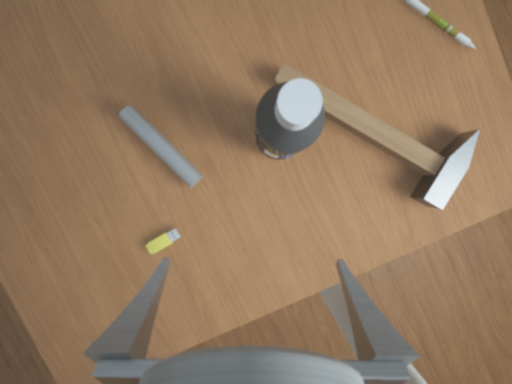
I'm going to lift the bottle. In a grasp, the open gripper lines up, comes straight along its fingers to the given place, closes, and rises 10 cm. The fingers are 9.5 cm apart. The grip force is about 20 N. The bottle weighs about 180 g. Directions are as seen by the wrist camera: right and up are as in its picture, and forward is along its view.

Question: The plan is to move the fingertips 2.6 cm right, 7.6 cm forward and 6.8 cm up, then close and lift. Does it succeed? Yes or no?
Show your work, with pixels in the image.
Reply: Open fingertips: [230, 158] and [336, 159]
Their height above the table: 7.0 cm
Way in: clear.
Between the pads: nothing. They close 0.2 cm to the side of it.
Answer: No

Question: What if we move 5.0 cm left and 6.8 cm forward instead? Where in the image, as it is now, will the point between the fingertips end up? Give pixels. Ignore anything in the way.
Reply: [196, 237]

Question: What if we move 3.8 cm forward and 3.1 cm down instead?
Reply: [254, 287]

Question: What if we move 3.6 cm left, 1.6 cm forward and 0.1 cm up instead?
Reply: [196, 251]

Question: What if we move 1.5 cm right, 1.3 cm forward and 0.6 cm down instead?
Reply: [277, 264]

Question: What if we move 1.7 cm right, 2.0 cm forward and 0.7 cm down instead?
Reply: [279, 261]

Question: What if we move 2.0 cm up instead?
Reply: [253, 225]

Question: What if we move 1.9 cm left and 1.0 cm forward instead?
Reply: [222, 255]

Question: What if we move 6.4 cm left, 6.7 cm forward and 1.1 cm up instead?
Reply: [179, 225]
